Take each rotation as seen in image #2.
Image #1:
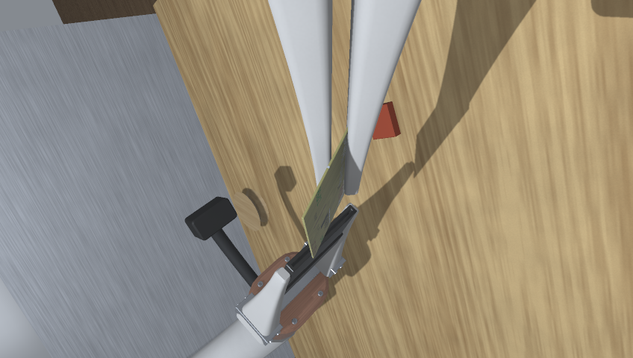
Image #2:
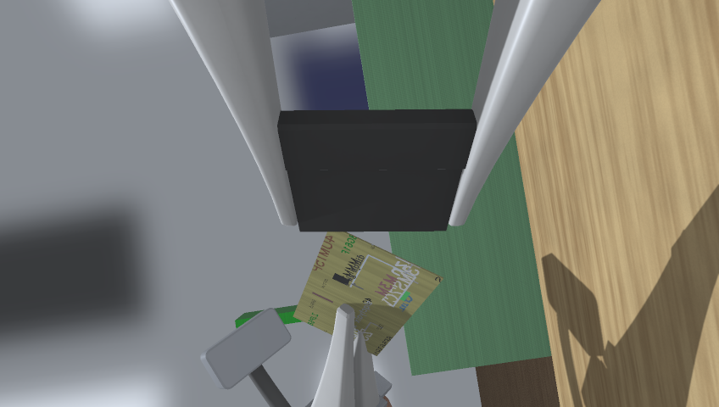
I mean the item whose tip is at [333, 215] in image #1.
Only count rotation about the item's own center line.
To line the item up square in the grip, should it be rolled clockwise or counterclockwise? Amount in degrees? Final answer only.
clockwise, 26°

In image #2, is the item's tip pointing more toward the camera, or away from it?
toward

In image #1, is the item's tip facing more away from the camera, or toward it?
away

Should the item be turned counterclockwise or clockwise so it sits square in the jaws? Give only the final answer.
clockwise
